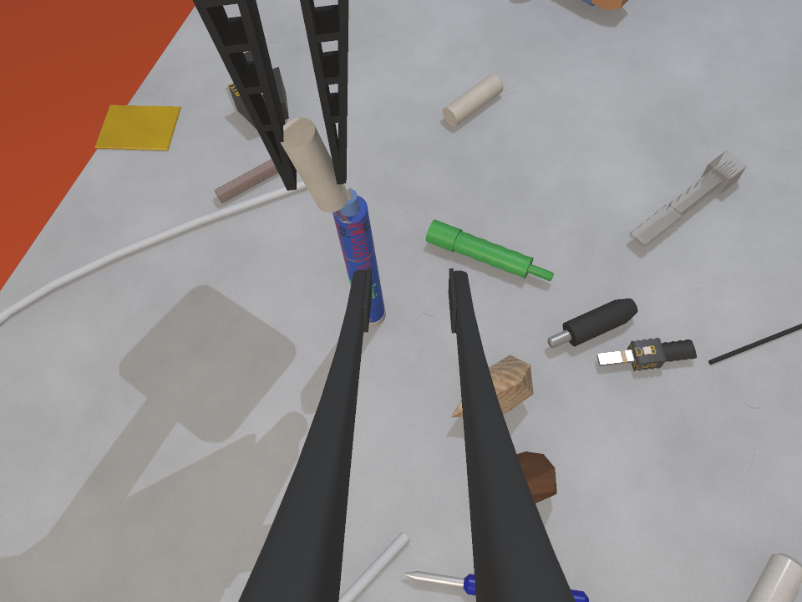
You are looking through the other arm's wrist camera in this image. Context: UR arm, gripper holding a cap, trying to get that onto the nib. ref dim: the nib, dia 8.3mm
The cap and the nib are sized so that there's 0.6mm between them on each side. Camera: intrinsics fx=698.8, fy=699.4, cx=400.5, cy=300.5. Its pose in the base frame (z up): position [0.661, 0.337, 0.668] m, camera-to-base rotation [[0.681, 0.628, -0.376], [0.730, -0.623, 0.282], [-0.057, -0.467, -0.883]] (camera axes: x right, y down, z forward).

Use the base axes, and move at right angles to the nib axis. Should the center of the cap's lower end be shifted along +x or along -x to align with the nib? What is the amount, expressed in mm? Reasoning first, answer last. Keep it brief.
Move right ≈ 5.5 mm, along [0.51, 0.86, 0.00]
Move to the far side ≈ 4.5 mm, along [-0.86, 0.51, 0.00]
x: 5.5 × 0.51 + 4.5 × -0.86 = -1.1 mm
=> 1.1 mm -x
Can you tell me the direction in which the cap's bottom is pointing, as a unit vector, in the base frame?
[0.09, 0.14, -0.99]
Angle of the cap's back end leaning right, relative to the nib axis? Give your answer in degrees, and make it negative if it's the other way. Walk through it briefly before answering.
Bottom at x=332, y=198
30 mm back along its center line: x=305, y=147
If it were straight, that would be at x=319, y=144
The difference has a component of 15.1 px left
At about 3.04 px/mm, that's 15.1 / 3.04 = 5.0 mm
Its back end leans asin(5.0 / 30) = 10° that way, so its bottom points right
=> -10
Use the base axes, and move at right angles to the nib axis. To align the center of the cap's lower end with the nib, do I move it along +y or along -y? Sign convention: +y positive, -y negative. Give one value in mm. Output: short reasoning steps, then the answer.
Move right ≈ 5.5 mm, along [0.51, 0.86, 0.00]
Move to the far side ≈ 4.5 mm, along [-0.86, 0.51, 0.00]
y: 5.5 × 0.86 + 4.5 × 0.51 = 7.0 mm
=> 7.0
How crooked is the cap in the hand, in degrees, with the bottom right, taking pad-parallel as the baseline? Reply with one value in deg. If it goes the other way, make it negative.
10
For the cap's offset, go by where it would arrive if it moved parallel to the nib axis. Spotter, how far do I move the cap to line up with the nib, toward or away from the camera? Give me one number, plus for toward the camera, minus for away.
-4.5 mm
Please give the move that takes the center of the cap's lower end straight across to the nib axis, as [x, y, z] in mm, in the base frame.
[-1.1, 7.0, 0.0]
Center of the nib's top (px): x=345, y=187
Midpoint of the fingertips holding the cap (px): x=316, y=176
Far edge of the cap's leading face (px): x=330, y=185
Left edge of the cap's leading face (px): x=317, y=203
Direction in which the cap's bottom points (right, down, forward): [0.22, 0.43, 0.87]
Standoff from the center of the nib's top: 1.1 mm
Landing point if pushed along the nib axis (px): x=333, y=200
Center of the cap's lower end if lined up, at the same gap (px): x=345, y=186
